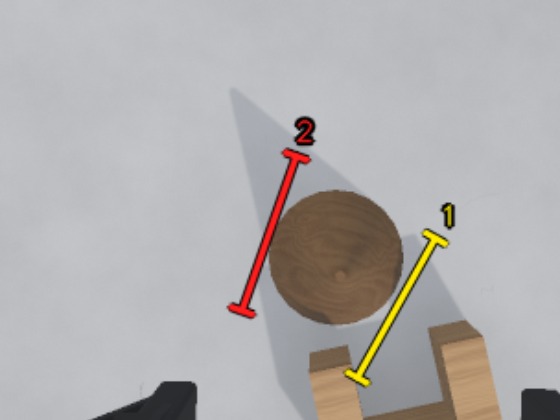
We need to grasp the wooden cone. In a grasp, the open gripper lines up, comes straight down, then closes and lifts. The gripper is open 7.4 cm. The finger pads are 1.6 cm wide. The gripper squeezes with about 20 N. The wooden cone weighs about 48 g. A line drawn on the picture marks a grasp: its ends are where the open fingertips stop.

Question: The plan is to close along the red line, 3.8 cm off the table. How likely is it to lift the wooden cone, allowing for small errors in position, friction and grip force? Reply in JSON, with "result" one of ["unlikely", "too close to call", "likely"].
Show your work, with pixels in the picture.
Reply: Open fingertips: (241, 310) and (296, 156)
Way in: clear.
Between the pads: nothing. They close 1.4 cm to the side of it.
Answer: {"result": "unlikely"}
